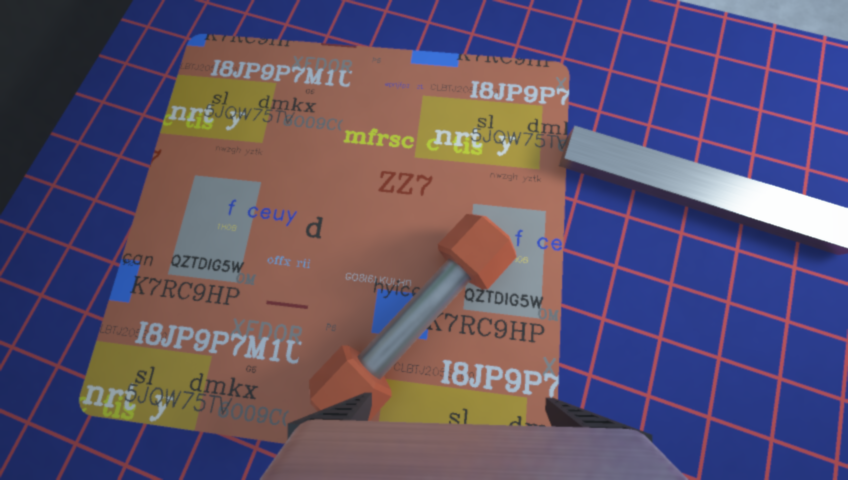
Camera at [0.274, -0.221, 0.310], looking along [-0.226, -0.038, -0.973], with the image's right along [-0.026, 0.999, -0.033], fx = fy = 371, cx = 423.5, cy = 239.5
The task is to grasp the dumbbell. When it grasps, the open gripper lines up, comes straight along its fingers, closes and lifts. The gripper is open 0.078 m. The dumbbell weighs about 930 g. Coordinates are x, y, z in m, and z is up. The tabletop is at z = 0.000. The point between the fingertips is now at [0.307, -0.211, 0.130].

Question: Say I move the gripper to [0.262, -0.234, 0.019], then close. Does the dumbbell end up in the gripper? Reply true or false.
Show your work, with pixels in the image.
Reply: Open fingertips: [369, 309] and [470, 311]
Their height above the table: 0.019 m
Way in: clear.
The fingers overlap it by 0.017 m from their tips.
They meet a corner or a slope.
That's too steep for friction to hold.
Answer: false
